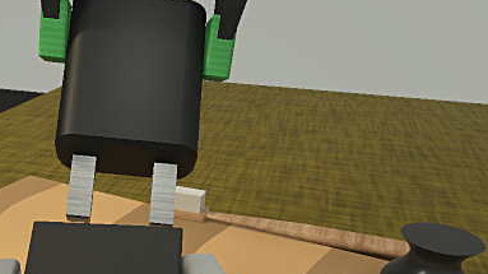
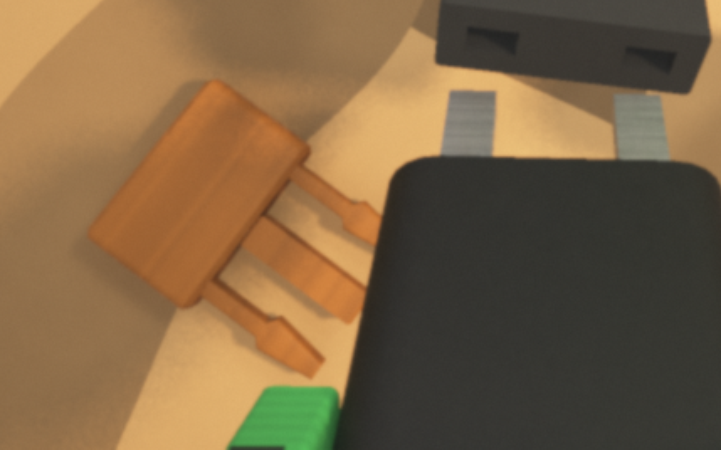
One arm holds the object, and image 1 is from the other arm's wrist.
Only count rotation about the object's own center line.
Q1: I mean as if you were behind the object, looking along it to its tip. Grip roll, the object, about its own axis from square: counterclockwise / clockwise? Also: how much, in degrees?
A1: Clockwise, 2 degrees
